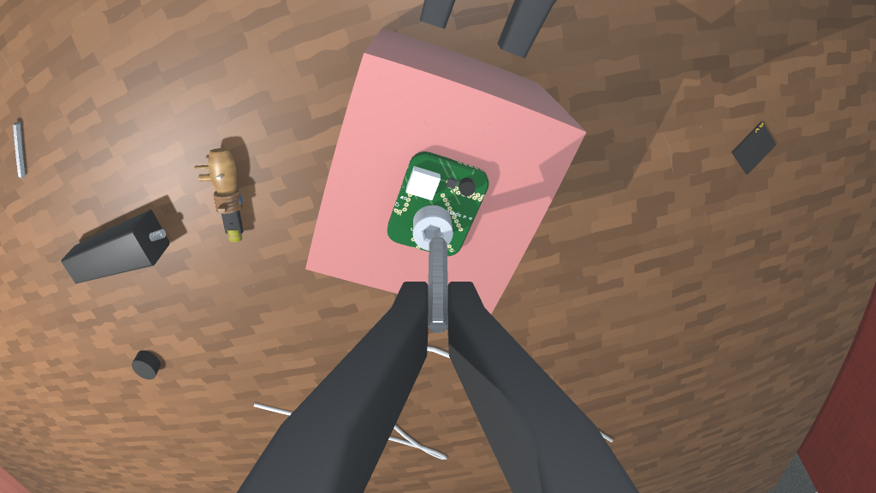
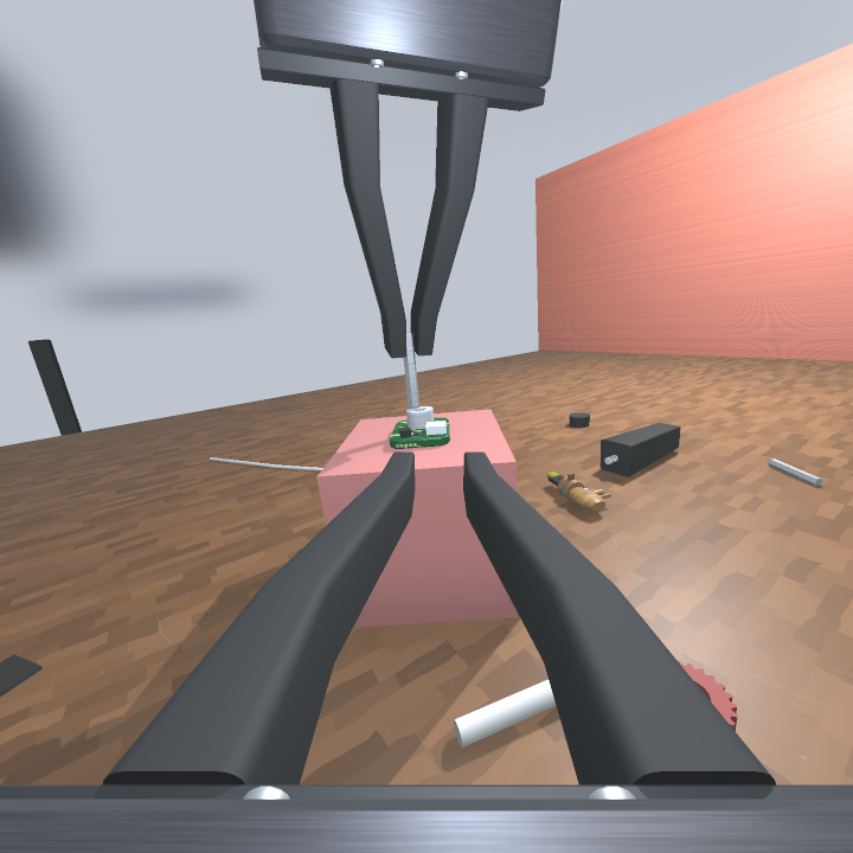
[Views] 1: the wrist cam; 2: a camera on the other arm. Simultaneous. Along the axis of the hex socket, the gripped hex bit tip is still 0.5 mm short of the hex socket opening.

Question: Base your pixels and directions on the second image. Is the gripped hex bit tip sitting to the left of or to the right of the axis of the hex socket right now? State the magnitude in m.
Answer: 0.003 m left
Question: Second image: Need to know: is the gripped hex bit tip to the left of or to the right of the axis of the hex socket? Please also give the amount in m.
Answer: 0.003 m left
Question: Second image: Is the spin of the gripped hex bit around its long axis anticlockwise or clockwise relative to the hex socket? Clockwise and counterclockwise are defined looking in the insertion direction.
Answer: anticlockwise
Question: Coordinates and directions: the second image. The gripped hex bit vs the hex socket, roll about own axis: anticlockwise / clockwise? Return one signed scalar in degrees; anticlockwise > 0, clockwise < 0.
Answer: 20
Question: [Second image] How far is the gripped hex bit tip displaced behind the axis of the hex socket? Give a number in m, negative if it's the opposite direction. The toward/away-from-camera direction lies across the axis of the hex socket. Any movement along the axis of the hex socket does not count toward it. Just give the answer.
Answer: 0.003
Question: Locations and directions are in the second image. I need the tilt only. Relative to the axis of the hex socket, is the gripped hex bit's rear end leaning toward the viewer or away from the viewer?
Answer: away
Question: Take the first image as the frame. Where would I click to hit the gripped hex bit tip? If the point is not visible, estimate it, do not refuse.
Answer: (438, 242)
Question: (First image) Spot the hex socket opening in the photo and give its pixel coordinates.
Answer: (432, 234)
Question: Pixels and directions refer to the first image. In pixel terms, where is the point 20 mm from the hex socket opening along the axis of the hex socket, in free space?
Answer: (434, 263)
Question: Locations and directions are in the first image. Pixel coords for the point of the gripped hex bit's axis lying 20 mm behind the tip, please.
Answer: (438, 278)
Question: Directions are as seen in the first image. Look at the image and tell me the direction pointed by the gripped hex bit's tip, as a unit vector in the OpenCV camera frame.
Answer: [0.00, -0.65, 0.76]
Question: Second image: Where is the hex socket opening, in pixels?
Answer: (419, 409)
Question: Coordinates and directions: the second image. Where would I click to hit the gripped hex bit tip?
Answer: (414, 407)
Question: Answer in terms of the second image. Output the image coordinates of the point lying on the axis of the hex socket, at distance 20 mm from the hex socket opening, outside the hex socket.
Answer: (415, 374)
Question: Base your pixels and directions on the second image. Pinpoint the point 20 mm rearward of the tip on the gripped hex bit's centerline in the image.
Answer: (410, 373)
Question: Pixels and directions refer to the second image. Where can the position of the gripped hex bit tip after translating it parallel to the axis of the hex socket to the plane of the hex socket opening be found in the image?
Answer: (414, 408)
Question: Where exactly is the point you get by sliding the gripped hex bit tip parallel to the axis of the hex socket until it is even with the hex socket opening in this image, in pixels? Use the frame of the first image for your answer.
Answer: (438, 241)
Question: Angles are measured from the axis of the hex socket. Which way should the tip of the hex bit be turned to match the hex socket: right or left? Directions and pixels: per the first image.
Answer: Left
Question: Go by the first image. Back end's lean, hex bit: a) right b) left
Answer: b
